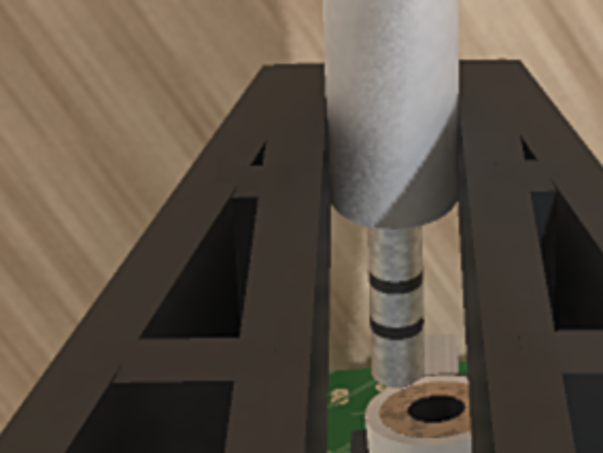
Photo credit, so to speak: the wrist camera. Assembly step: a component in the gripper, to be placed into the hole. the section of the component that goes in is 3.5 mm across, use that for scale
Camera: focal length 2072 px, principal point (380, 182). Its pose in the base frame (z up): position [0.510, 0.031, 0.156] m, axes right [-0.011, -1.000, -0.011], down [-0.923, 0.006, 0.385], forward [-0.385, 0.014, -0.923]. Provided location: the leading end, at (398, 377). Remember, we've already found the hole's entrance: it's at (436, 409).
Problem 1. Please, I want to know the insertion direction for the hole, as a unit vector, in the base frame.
[-1.00, -0.08, 0.00]
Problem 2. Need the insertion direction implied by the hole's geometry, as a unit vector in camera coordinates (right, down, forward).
[0.09, 0.92, 0.38]
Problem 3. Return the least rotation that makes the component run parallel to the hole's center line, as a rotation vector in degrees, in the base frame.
[-1, 8, 4]
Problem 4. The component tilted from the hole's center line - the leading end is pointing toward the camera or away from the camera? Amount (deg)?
8 degrees away
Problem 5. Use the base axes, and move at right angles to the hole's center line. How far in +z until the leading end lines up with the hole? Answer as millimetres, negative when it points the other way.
0.9
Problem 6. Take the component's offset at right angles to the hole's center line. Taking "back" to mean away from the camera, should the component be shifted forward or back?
forward
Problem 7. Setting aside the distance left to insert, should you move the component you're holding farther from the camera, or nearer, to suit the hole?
Nearer
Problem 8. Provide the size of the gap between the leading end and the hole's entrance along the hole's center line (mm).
2.1
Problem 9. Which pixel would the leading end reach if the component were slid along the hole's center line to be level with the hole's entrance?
(400, 405)
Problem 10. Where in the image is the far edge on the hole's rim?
(434, 395)
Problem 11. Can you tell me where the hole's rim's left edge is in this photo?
(406, 411)
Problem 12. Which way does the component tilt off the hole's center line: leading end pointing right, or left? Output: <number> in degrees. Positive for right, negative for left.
-3
